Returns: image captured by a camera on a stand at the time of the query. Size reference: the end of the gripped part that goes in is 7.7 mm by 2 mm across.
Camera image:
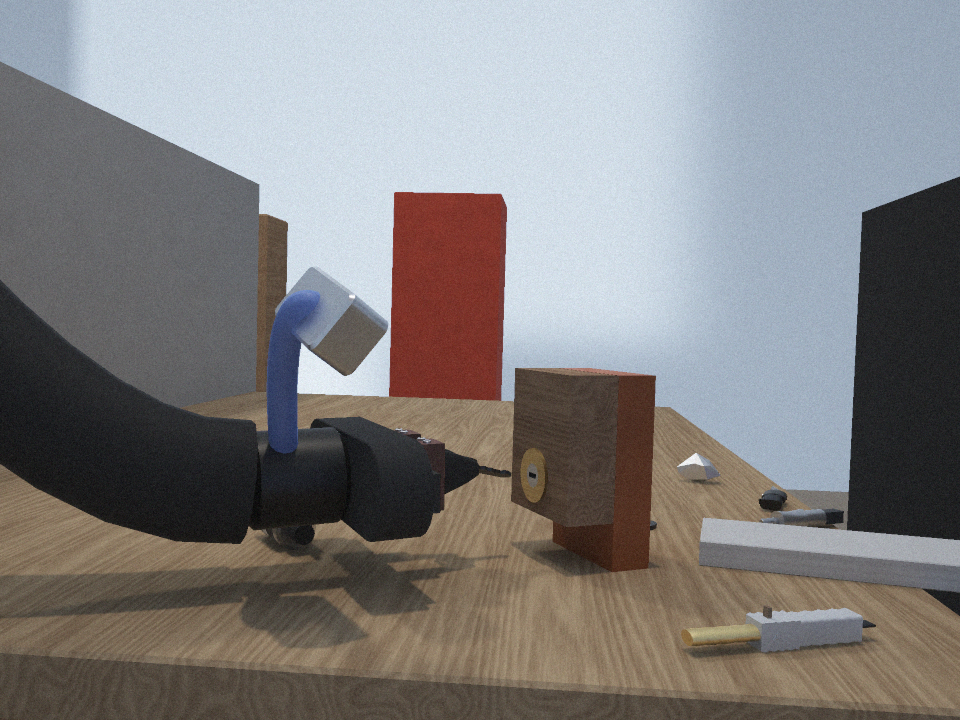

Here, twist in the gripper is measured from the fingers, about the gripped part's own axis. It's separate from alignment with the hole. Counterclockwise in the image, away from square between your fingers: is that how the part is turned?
Yes

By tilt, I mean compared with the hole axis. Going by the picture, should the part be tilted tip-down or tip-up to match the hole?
tip-up

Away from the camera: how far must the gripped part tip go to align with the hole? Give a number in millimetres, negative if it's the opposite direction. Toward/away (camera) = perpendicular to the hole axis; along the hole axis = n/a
-7.1

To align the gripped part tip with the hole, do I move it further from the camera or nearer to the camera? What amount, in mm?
7.1 mm nearer

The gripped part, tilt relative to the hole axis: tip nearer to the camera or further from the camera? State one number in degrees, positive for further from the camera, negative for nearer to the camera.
5

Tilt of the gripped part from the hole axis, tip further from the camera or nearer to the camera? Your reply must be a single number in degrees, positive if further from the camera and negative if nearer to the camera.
5

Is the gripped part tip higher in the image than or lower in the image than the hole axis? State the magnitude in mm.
0.8 mm higher

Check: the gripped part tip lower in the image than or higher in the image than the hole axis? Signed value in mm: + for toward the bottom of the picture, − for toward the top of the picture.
-0.8

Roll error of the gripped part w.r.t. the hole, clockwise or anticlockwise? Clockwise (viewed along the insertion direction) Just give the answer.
anticlockwise

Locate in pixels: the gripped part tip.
[510, 475]

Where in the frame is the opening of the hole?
[532, 475]

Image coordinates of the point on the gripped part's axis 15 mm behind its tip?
[487, 470]

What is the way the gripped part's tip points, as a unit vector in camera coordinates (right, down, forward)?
[0.87, 0.23, 0.43]

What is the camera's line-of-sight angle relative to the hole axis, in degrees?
63

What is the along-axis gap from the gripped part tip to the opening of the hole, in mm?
10.4

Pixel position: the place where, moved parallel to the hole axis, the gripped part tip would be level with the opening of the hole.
[526, 474]
